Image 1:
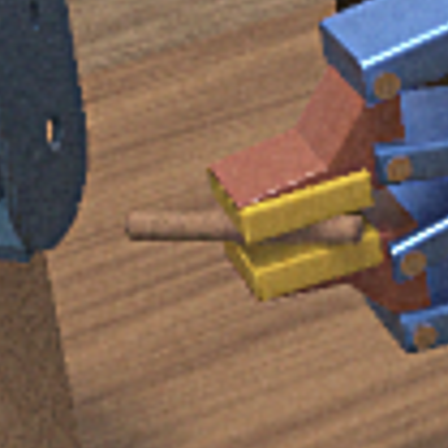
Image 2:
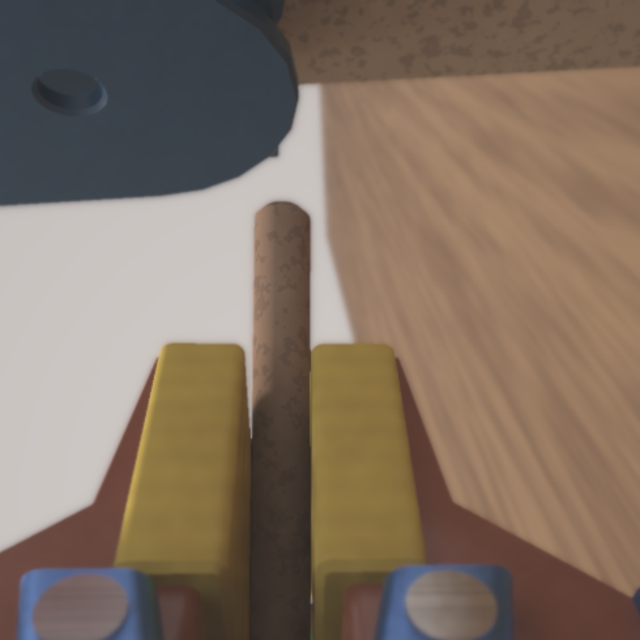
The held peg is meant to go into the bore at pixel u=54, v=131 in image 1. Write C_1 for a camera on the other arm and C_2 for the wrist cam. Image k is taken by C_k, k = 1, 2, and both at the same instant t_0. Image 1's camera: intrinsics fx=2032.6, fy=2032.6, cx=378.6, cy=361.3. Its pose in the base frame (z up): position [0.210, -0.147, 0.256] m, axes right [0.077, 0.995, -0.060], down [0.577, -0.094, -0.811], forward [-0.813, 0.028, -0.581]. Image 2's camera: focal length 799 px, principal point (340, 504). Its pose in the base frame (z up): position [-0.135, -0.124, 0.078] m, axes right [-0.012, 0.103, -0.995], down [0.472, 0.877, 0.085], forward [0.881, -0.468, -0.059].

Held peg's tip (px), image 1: (129, 226)
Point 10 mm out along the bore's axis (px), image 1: (110, 136)
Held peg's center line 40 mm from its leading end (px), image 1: (353, 229)
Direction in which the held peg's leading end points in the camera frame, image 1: [-0.95, -0.03, 0.30]
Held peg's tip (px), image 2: (282, 210)
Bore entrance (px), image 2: (70, 93)
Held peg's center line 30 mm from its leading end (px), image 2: (280, 566)
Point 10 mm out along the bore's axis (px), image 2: (75, 204)
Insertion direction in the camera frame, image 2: [-0.09, -0.99, 0.14]
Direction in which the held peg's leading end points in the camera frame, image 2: [0.00, -0.99, 0.15]
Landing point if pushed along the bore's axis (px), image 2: (271, 88)
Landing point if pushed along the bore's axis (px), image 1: (68, 220)
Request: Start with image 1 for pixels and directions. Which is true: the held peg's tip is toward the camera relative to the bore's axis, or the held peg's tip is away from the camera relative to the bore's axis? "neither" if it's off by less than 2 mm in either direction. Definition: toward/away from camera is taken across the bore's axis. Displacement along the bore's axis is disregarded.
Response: Away
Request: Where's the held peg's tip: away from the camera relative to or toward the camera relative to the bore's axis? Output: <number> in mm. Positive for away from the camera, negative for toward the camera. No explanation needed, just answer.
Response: 8.4
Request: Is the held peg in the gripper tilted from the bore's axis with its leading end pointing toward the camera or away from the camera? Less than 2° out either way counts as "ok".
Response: Away
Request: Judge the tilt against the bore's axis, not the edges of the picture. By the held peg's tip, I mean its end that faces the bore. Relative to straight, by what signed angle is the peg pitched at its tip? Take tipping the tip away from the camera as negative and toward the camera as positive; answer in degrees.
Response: -3°
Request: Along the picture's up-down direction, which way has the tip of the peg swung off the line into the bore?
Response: Downward
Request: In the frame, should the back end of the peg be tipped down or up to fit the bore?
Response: down
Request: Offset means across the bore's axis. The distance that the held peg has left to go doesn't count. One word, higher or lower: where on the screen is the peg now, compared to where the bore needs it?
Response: lower
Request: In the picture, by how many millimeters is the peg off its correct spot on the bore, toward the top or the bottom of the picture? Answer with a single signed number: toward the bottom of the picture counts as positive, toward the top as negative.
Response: +14.7 mm
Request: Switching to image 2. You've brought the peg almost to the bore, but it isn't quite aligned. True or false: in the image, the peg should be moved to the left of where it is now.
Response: True
